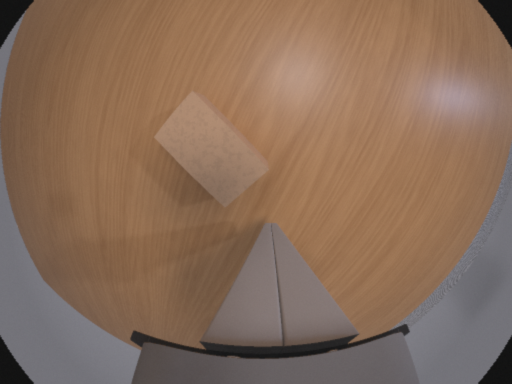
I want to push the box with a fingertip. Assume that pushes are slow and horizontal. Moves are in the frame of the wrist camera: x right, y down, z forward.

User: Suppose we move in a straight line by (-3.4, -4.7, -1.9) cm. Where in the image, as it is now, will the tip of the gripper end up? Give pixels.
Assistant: (222, 167)

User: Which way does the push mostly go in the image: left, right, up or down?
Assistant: up

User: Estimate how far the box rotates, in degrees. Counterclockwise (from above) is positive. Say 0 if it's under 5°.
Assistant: 0

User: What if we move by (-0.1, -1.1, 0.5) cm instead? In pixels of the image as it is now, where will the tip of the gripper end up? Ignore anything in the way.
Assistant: (268, 215)

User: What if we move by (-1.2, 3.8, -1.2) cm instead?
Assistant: (254, 280)
